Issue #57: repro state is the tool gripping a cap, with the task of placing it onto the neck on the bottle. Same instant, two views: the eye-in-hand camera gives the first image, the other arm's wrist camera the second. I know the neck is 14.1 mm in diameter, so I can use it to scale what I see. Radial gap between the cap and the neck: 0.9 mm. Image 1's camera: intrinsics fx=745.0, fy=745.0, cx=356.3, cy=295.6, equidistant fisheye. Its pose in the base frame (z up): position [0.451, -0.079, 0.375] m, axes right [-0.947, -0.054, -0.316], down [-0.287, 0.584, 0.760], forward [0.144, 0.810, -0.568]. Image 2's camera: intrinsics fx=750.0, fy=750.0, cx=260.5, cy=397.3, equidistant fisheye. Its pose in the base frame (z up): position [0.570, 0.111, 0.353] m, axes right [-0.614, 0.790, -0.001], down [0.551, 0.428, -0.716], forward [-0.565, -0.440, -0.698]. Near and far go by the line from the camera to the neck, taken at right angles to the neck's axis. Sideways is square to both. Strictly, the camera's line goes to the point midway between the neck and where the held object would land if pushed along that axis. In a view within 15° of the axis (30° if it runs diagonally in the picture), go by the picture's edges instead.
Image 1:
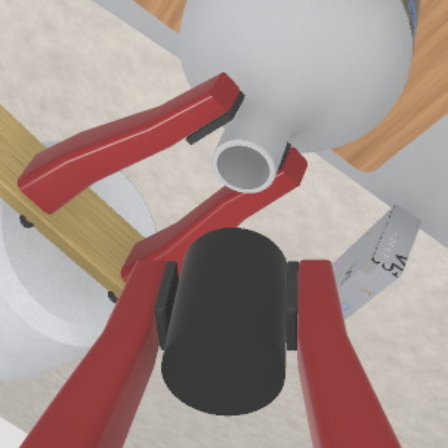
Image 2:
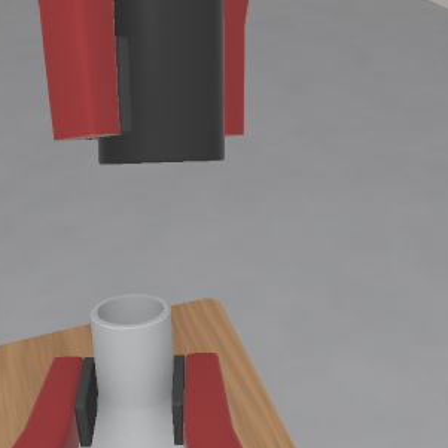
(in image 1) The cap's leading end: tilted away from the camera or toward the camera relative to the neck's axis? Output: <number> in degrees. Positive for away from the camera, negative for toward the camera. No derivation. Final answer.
11

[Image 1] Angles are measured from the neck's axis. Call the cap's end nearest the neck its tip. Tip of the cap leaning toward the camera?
No

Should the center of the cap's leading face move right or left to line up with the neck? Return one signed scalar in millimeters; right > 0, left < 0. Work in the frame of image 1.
-5.8

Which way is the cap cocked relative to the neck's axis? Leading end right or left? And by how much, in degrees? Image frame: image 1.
Left, 7°

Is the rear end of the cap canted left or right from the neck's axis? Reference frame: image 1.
Right

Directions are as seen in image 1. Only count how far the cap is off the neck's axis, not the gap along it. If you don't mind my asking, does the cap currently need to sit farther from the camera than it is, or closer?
closer
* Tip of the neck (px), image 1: [243, 168]
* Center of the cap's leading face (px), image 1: [235, 271]
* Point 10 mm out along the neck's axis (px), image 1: [231, 197]
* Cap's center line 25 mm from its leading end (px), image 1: [224, 362]
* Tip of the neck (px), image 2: [130, 309]
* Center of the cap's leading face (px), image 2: [161, 162]
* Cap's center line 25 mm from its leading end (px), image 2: [159, 9]
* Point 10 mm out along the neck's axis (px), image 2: [126, 255]
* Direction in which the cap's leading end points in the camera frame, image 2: [0.01, 0.95, 0.32]
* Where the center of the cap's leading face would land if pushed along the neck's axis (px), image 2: [167, 307]
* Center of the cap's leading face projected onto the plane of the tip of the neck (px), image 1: [265, 187]

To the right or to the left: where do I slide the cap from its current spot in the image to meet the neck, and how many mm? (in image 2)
To the left, 6.5 mm

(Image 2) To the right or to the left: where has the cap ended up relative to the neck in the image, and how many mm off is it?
To the right, 6.5 mm
